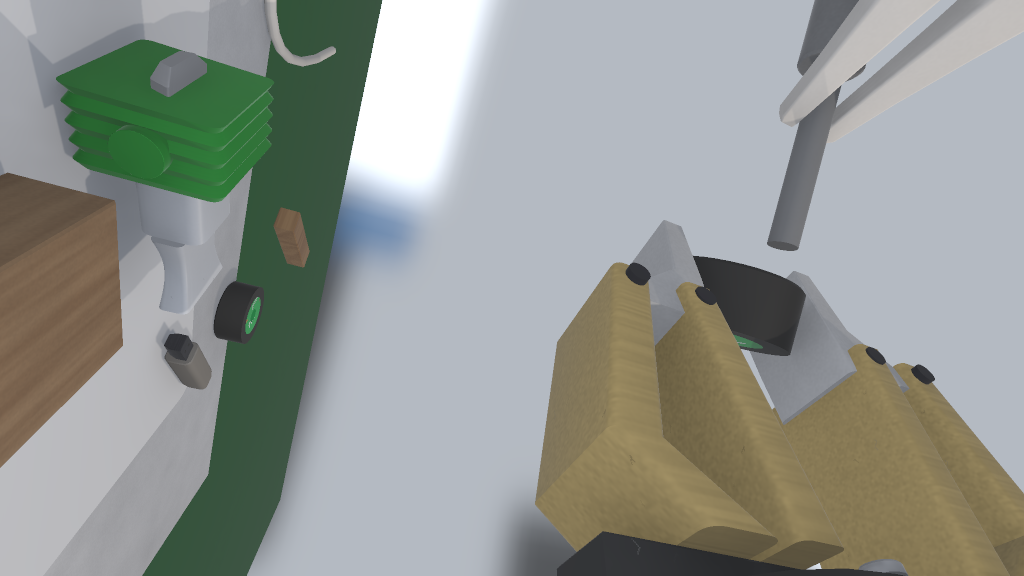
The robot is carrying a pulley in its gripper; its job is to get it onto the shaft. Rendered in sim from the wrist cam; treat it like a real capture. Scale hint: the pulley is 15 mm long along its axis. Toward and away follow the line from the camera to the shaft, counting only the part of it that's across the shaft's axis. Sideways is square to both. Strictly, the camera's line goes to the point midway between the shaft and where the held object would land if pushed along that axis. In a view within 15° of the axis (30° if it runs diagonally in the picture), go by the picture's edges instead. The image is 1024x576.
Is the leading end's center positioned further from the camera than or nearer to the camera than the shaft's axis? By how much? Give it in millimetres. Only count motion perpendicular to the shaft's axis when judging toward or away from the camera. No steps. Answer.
Further, 6.4 mm
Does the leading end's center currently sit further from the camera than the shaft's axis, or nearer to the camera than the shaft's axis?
Further
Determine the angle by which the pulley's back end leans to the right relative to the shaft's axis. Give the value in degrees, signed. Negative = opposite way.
-0.5
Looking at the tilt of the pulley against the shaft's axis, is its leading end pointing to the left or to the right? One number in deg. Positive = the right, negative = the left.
0.5
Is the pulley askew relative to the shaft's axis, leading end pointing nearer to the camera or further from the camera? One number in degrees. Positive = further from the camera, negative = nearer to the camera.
0.4
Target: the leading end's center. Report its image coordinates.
[730, 277]
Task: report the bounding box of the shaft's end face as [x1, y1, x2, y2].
[766, 241, 798, 250]
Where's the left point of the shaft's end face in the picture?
[766, 243]
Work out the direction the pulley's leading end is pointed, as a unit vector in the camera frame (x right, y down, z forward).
[0.30, -0.95, 0.08]
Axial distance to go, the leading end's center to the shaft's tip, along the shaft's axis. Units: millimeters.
8.7 mm
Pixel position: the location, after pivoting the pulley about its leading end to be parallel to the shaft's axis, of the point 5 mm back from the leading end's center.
[725, 296]
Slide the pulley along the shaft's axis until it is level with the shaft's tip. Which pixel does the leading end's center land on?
[739, 245]
